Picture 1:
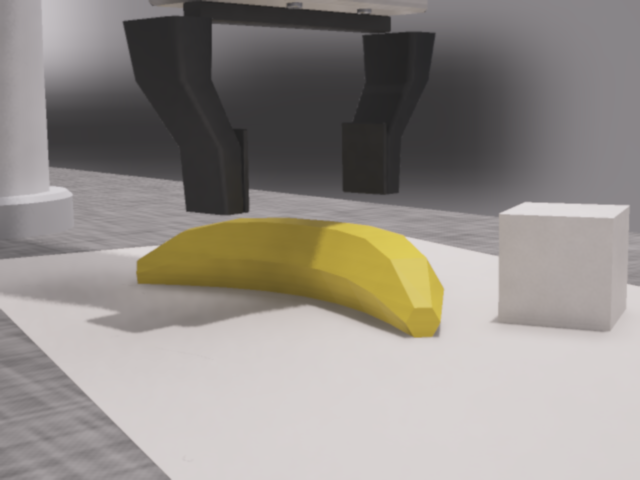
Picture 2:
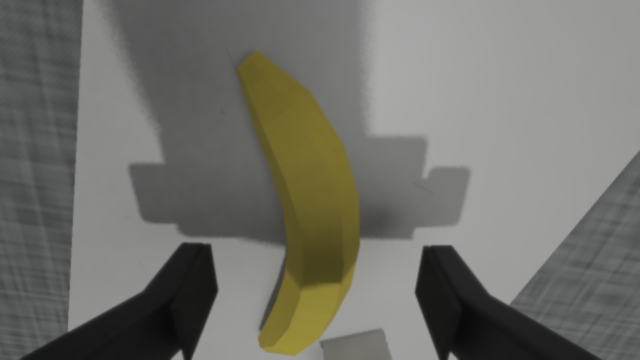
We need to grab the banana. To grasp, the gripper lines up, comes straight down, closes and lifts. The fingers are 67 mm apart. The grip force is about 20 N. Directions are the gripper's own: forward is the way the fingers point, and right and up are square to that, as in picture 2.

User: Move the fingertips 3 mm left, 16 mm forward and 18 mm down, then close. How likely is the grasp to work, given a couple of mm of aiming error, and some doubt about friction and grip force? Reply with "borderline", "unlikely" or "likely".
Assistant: borderline
